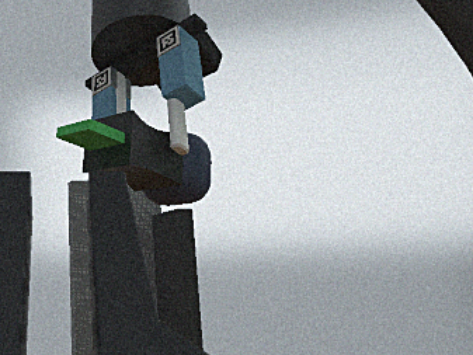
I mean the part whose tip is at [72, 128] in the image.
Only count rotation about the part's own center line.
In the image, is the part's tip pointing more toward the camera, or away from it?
toward
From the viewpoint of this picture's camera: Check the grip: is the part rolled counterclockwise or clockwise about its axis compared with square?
clockwise
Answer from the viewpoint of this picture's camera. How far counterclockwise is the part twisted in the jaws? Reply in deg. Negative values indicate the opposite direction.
-16
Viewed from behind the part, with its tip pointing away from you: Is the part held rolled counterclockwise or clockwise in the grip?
counterclockwise
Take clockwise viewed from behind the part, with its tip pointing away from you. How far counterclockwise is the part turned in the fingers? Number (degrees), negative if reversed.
16
